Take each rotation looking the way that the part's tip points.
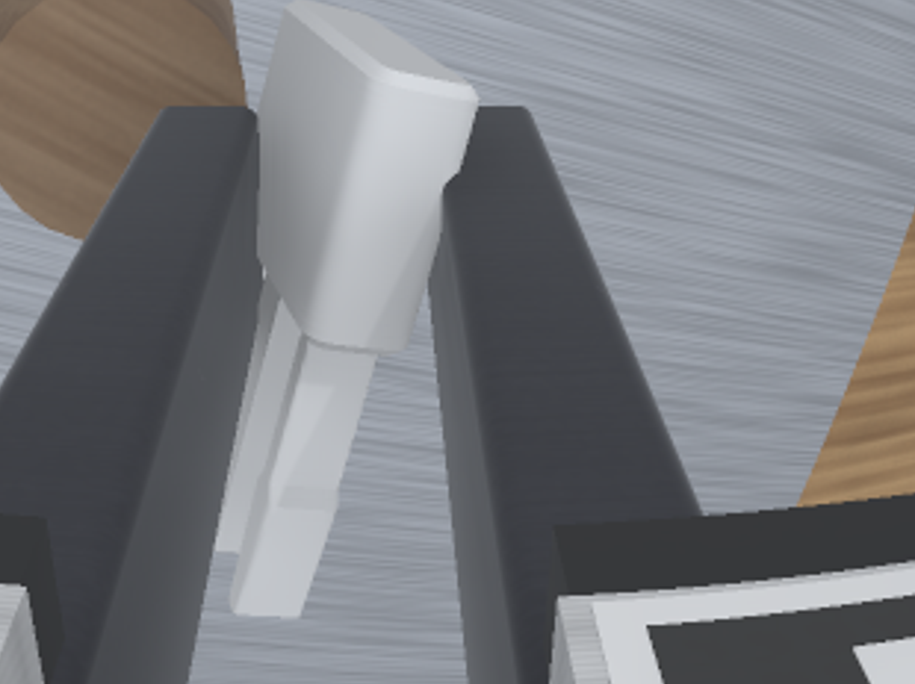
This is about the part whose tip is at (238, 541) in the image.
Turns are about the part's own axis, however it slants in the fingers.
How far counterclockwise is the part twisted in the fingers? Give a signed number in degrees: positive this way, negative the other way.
18.1

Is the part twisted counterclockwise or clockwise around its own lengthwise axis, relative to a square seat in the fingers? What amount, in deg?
counterclockwise, 18.1°
